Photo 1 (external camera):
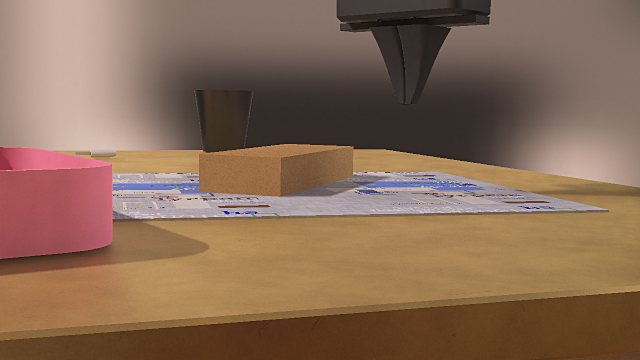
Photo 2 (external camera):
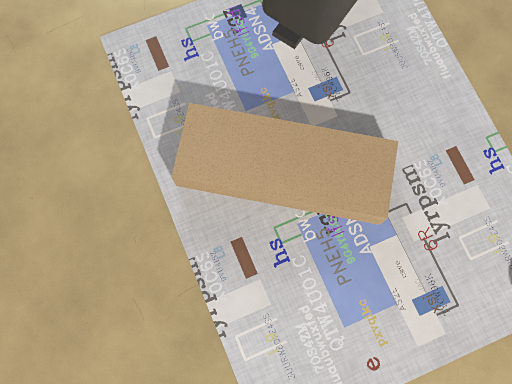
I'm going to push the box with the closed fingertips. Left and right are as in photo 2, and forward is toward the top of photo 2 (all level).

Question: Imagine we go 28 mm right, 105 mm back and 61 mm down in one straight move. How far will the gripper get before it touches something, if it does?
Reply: About 88 mm
